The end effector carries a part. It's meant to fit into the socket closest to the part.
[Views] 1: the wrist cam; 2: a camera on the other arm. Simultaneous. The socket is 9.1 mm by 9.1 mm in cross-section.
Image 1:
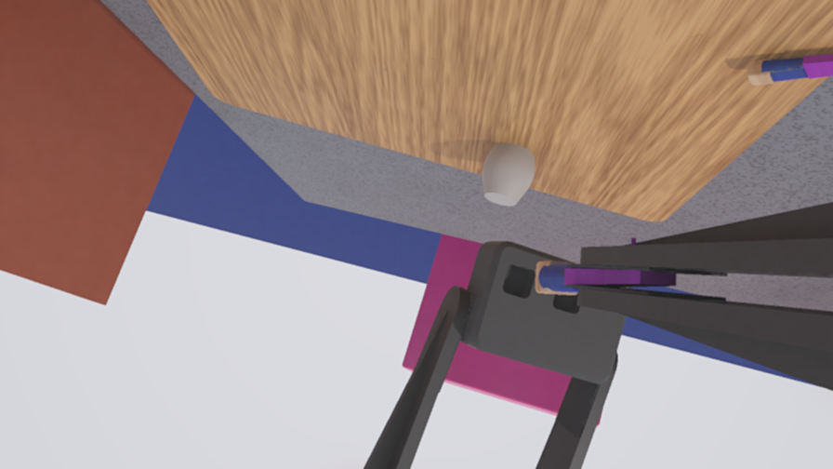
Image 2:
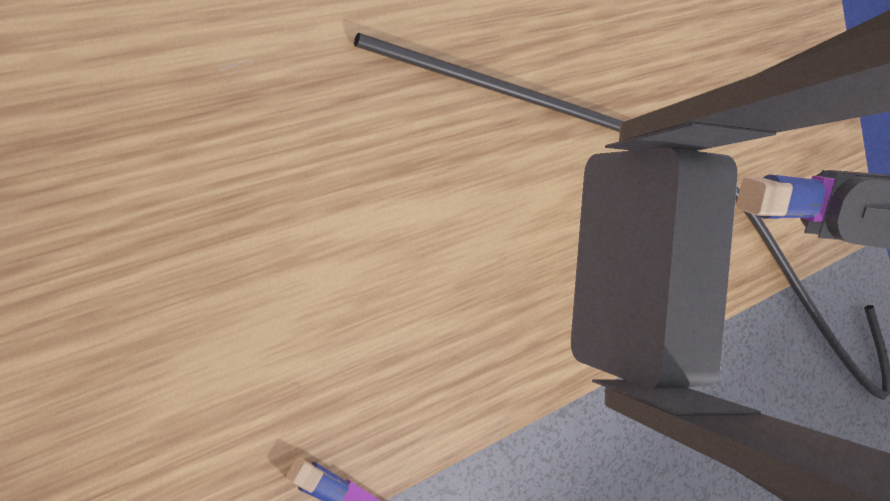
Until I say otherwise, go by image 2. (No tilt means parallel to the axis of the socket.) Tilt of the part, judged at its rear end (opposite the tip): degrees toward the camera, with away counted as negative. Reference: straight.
-2°
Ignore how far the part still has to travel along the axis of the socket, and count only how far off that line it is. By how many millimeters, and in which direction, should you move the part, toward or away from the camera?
1.6 mm toward the camera
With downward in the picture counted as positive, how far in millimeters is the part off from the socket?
-2.9 mm
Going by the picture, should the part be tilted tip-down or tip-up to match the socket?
tip-up
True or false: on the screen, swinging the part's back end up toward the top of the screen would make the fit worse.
True
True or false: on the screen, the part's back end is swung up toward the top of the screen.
True
